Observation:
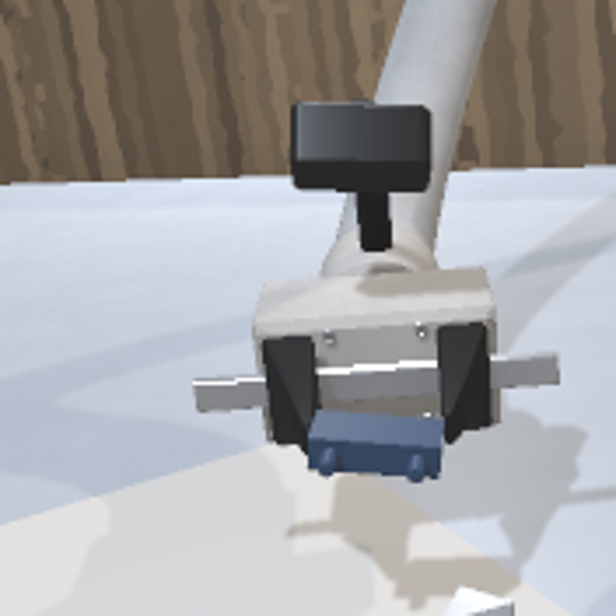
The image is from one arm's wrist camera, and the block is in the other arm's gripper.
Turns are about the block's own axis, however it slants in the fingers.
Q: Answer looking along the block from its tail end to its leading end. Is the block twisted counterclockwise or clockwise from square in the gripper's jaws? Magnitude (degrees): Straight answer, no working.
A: 7.4° counterclockwise

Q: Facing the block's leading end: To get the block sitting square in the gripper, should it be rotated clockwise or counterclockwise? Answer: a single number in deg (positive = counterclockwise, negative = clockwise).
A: +7.4

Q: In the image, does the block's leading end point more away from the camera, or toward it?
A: Toward
